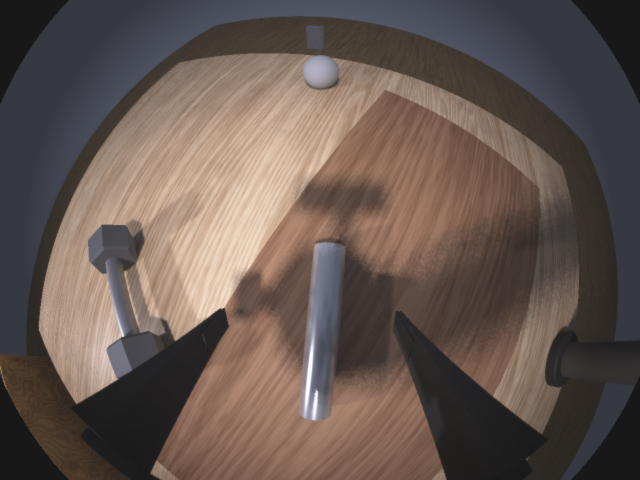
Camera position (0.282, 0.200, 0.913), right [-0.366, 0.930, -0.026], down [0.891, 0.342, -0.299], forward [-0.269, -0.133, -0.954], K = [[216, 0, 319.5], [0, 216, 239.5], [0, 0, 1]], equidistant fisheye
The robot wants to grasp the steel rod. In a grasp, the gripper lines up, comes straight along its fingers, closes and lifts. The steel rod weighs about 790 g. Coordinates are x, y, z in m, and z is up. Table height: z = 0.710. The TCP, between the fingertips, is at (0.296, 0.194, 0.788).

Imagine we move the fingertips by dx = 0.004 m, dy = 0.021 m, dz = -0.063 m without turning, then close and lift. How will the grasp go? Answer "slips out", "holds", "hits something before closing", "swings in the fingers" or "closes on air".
holds

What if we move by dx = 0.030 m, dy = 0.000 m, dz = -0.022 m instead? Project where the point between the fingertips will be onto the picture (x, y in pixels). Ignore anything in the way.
(294, 359)

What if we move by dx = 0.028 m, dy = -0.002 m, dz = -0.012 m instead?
(290, 359)
